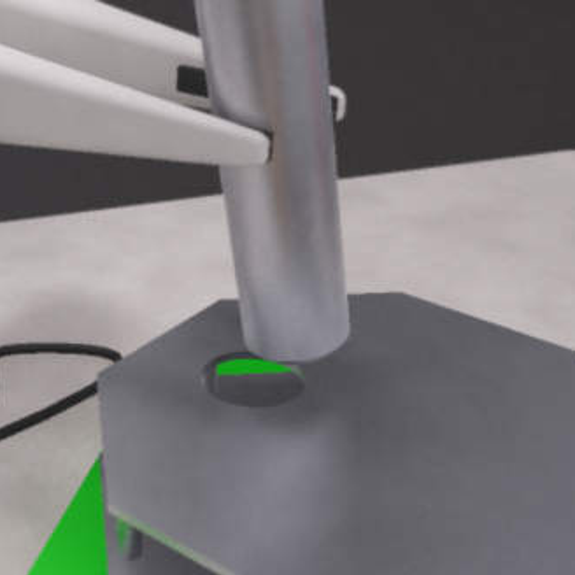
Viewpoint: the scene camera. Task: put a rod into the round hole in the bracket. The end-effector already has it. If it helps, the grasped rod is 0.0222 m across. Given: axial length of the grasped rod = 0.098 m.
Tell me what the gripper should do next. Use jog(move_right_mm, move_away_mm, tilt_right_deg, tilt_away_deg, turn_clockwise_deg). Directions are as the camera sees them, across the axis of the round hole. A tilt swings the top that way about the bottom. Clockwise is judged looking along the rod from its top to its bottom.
jog(-8.8, -4.6, 10, 1, 0)
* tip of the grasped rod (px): [297, 341]
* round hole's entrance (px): [253, 378]
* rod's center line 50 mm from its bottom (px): [271, 115]
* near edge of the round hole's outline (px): [249, 407]
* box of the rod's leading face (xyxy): [255, 320, 340, 364]
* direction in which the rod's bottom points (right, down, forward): [0.19, 0.82, 0.54]
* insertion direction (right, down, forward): [0.02, 0.82, 0.57]
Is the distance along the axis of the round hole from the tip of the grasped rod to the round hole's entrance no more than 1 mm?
no
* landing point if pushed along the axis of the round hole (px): [294, 369]
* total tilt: 10 deg
